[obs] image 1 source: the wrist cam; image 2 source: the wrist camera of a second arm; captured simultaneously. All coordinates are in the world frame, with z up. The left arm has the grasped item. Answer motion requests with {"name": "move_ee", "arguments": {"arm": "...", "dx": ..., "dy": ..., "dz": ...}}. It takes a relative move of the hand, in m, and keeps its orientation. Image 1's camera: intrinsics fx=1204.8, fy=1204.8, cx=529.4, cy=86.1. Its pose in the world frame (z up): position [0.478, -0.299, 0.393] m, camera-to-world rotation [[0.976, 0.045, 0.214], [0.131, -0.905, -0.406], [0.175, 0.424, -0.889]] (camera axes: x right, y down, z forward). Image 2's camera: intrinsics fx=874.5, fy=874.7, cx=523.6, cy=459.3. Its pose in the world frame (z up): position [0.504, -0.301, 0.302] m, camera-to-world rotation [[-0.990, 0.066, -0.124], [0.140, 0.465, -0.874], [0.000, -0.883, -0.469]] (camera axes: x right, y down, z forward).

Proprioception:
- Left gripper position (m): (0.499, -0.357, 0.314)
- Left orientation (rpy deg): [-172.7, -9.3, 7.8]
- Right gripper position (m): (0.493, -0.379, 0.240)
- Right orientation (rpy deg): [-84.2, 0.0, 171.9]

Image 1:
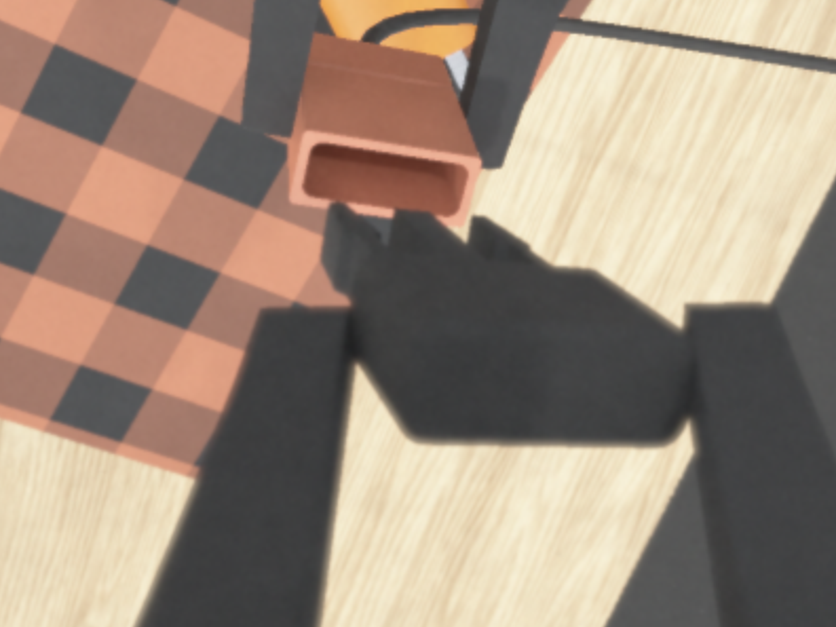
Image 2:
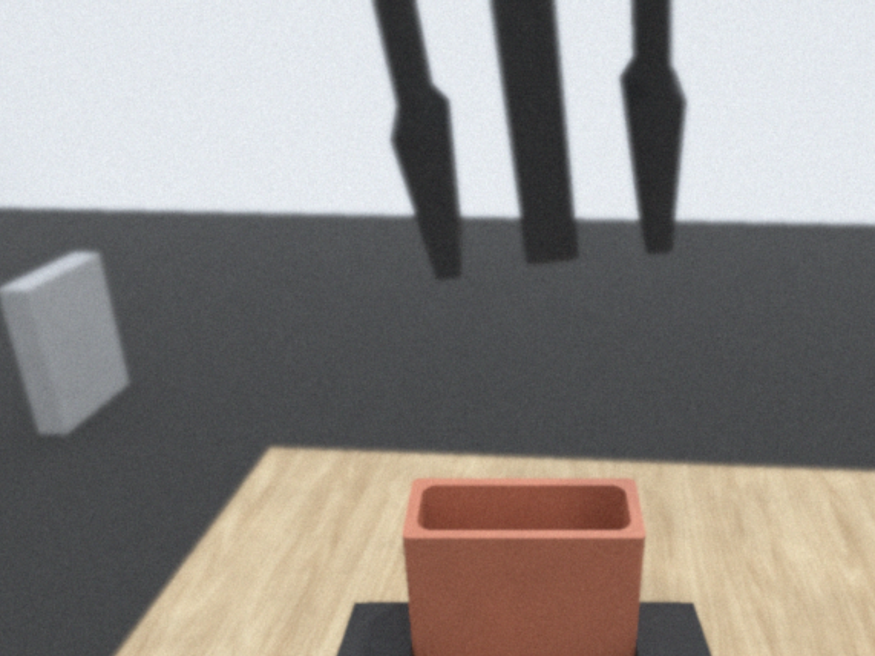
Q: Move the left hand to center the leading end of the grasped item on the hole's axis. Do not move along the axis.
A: {"name": "move_ee", "arguments": {"arm": "left", "dx": 0.001, "dy": -0.007, "dz": 0.001}}
